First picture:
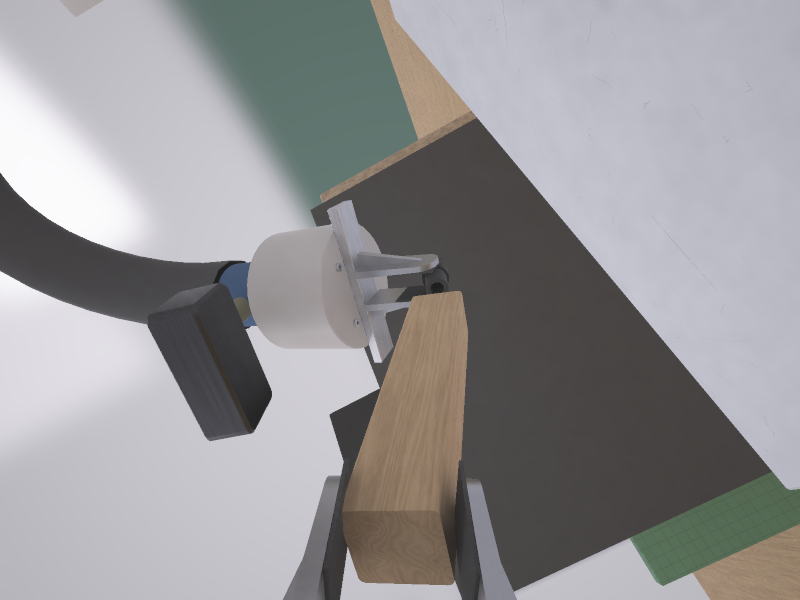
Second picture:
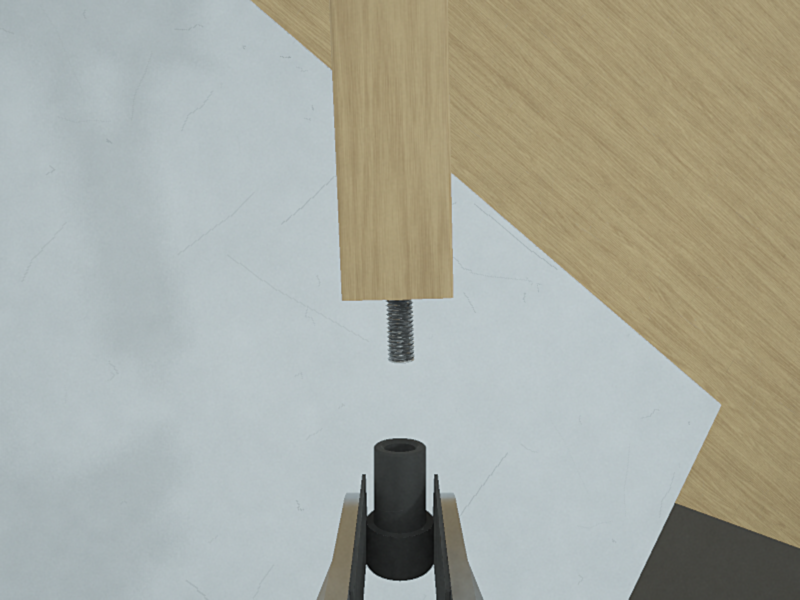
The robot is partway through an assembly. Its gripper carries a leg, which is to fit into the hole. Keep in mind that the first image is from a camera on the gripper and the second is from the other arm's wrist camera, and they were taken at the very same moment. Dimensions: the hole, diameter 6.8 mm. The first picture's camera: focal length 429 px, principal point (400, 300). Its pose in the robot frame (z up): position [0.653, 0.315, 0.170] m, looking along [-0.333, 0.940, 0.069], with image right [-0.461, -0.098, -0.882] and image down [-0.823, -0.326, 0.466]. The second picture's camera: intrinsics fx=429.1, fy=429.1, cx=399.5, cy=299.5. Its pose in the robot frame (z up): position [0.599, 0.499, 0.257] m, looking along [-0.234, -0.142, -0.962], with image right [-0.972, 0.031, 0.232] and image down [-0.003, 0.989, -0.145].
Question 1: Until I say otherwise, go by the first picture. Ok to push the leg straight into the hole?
Not yet. Swing the leg's rear end 8 degrees to the right, pivoting on its tip. Move the leg 1 mm to the left. Then push it straight in.
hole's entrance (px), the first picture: (437, 289)
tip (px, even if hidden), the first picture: (442, 303)
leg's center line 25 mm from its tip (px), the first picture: (438, 327)
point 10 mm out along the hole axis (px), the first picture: (438, 296)
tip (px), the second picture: (401, 360)
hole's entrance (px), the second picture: (400, 445)
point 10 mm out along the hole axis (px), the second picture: (400, 398)
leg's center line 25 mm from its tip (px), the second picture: (397, 243)
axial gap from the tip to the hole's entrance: 18 mm
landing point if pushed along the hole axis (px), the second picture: (401, 443)
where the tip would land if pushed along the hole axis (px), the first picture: (440, 289)
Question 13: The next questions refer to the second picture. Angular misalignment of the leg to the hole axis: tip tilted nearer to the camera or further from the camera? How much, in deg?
8 degrees further
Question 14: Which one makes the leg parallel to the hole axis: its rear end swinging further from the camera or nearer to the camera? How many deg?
8 degrees further
